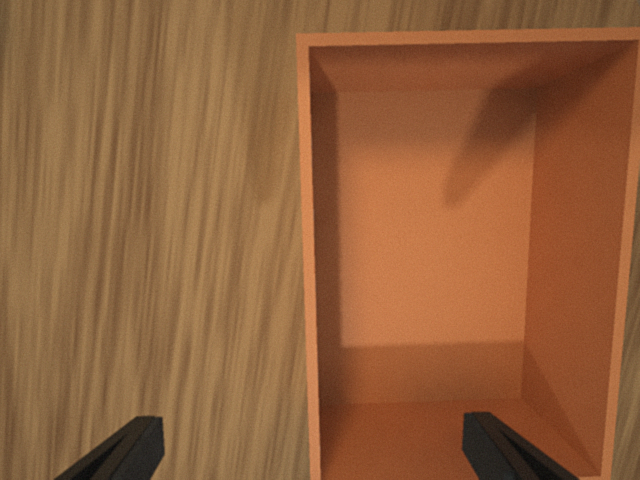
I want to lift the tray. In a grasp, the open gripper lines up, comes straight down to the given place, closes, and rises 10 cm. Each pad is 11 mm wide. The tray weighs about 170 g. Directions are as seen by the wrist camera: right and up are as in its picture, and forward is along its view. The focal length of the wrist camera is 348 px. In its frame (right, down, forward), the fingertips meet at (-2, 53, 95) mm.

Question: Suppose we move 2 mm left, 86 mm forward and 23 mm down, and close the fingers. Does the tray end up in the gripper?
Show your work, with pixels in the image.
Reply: Open fingertips: (235, 386) and (391, 384)
Their height above the table: 12 mm
Way in: clear.
The fingers overlap it by 45 mm from their tips.
Width at the pads: 3 mm
Once gripped, the pads press on it head-on.
Weight: about 170 g
Center of mass: (433, 261), 87 mm horizontally from the middle of where it's gripped
The pads can hold that.
Answer: Yes.

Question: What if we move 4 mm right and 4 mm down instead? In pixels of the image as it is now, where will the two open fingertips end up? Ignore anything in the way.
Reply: (178, 451) and (475, 446)

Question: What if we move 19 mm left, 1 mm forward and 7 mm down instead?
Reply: (98, 458) and (393, 454)
